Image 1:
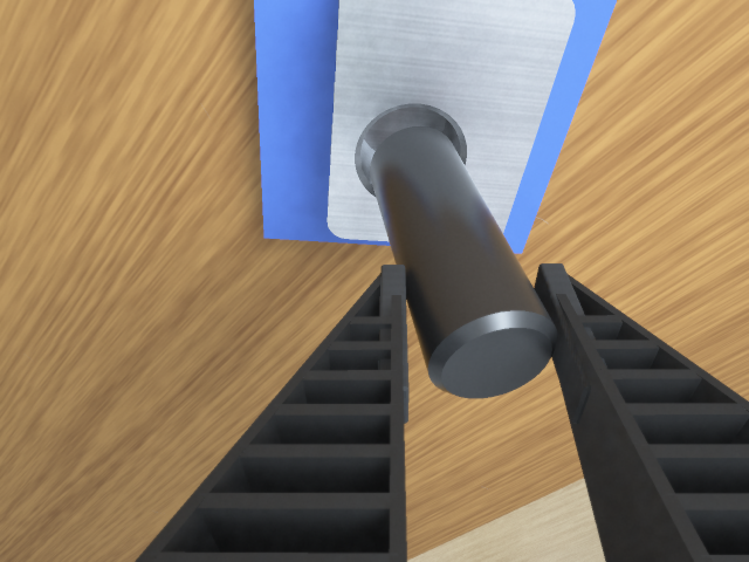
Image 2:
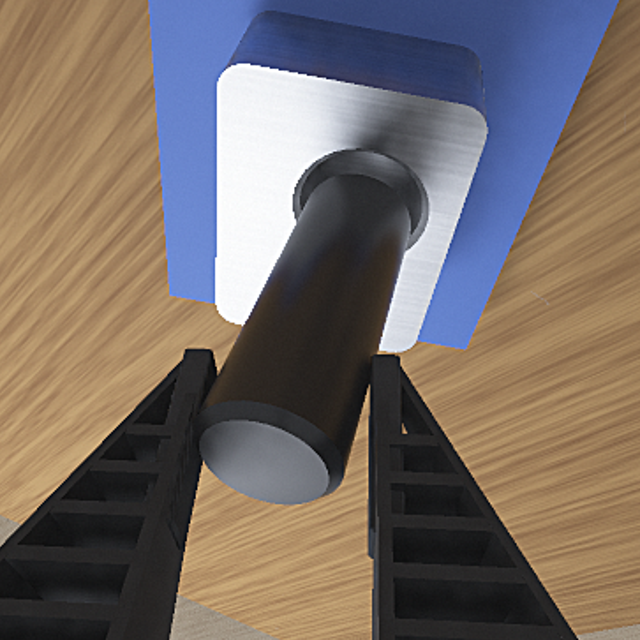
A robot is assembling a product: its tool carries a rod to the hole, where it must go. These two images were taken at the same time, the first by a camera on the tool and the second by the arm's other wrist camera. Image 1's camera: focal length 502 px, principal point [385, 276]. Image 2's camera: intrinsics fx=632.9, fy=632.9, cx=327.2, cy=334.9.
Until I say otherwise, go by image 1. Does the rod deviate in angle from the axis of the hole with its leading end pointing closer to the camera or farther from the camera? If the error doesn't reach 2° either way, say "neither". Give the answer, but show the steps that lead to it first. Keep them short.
If it were straight, the rod would be seen about 29° from end-on
It's seen about 34° from end-on
Its tail end leans 34 - 29 = 5° farther from the camera, so its leading end points closer to the camera
So: Closer
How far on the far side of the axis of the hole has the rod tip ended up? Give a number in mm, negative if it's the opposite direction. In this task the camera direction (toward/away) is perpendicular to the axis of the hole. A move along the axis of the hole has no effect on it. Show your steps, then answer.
Image 1: leading end at [411, 163], hole at [411, 158]
Image 2: leading end at [358, 218], hole at [359, 210]
Let g be the gap along the axis, d the offset away from image 1's camera, and s the offset to the right in image 1
s ≈ 0.0 mm
In image 1 it looks 1.4 mm out along the axis: 0.47 g + 0.88 d = 1.4
In image 2 it looks 1.7 mm out along the axis: 0.58 g - 0.78 d + 0.24 s = 1.7
Solving: g = 3.0 mm, d = 0.0 mm
So: 0.0
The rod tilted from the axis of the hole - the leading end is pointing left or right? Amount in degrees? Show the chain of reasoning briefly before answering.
Leading end at [411, 163]
50 mm back along its center line: [463, 285]
If it were straight, that would be at [436, 279]
The difference has a component of 25.2 px right
At about 4.77 px/mm, that's 25.2 / 4.77 = 5.3 mm
Its tail end leans asin(5.3 / 50) = 6° that way, so its leading end points left
So: 6° left
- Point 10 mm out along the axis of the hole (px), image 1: [414, 176]
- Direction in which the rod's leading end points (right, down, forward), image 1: [-0.18, -0.68, 0.71]
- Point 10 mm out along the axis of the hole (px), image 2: [355, 236]
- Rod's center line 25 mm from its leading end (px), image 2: [333, 282]
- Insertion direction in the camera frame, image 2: [0.13, -0.72, 0.69]
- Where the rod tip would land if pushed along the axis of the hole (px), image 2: [360, 210]
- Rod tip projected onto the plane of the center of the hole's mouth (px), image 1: [410, 158]
